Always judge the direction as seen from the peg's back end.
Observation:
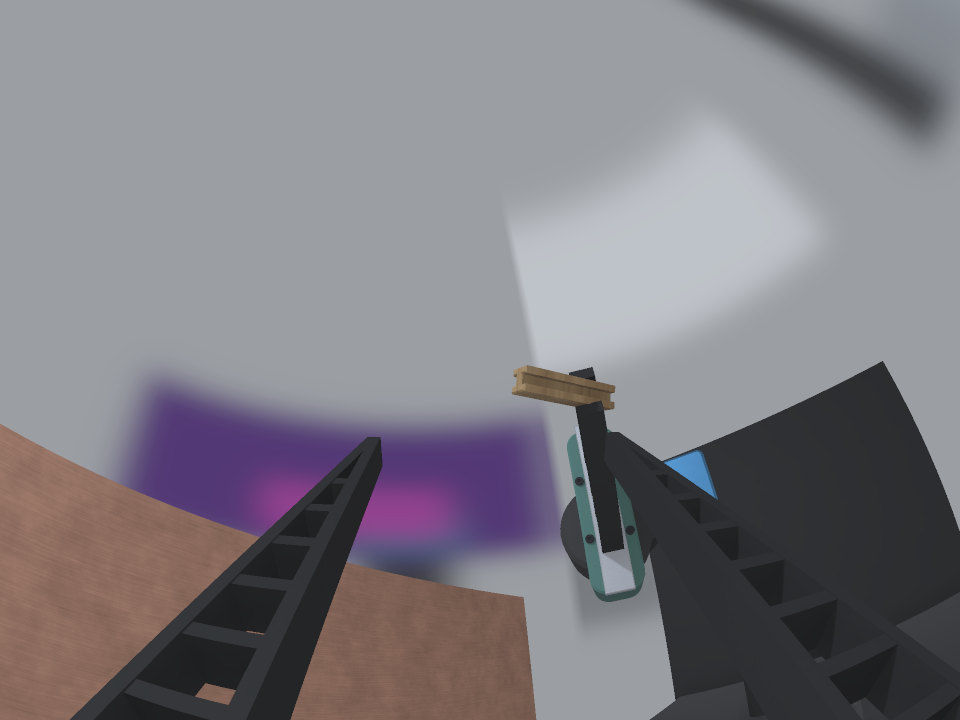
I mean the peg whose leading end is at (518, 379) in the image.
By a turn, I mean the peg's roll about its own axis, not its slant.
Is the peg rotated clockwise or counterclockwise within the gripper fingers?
counterclockwise

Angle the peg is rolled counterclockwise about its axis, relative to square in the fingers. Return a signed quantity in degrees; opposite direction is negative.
25
